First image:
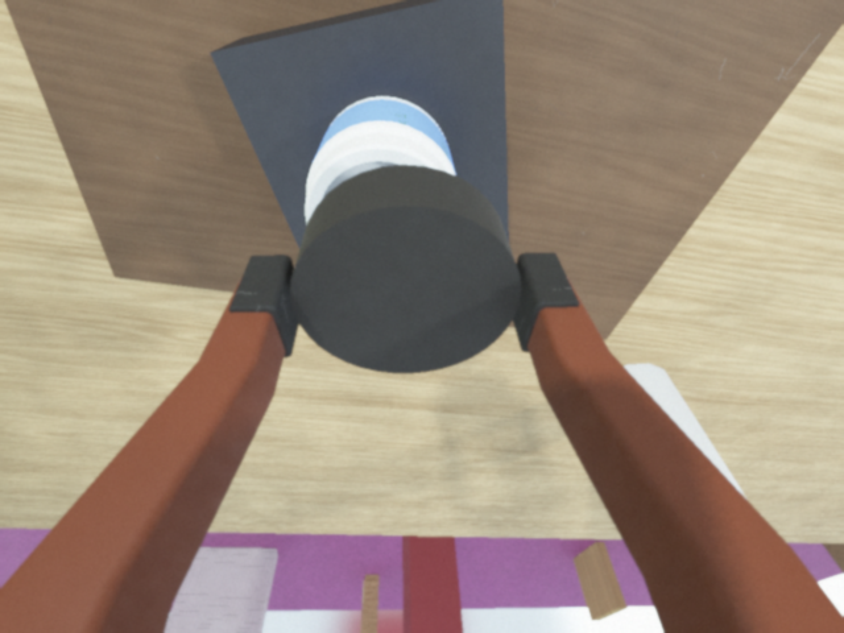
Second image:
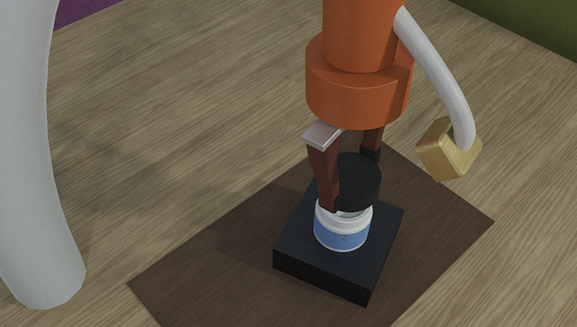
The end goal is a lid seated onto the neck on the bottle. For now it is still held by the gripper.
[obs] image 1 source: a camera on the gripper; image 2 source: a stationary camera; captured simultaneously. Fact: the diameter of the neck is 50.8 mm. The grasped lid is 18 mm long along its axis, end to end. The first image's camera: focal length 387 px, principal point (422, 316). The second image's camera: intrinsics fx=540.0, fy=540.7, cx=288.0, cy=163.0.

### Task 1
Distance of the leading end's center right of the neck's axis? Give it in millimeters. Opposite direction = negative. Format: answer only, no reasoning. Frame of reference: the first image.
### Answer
7.2
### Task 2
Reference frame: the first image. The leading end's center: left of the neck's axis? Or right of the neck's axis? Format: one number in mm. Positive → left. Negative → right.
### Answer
-7.2
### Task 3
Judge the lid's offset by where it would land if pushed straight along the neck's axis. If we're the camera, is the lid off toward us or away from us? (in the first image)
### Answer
toward us
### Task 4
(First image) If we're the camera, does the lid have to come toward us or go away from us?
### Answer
away from us
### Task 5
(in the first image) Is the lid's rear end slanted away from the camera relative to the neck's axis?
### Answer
Yes
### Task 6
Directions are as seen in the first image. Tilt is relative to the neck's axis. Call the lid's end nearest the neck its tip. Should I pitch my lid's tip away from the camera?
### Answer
Yes.
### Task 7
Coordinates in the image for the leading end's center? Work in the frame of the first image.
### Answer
(405, 261)
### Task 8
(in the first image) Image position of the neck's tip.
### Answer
(382, 223)
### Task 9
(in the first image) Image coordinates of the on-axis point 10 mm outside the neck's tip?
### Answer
(381, 239)
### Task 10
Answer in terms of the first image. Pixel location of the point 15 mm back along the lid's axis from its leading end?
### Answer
(407, 299)
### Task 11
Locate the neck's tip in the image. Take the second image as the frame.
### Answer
(345, 199)
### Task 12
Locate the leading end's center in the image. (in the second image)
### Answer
(348, 188)
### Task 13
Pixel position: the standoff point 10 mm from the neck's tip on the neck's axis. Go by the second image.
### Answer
(346, 193)
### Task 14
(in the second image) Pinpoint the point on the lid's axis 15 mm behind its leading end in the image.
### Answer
(349, 177)
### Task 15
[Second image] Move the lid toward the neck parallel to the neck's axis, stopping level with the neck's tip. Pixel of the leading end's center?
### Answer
(345, 207)
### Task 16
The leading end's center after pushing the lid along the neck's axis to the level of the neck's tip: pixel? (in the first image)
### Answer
(405, 211)
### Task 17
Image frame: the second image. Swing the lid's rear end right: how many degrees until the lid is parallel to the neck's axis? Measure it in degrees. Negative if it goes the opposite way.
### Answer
3.6
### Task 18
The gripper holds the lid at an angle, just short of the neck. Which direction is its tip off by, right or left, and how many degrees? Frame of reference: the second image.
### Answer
Right, 3.6 degrees
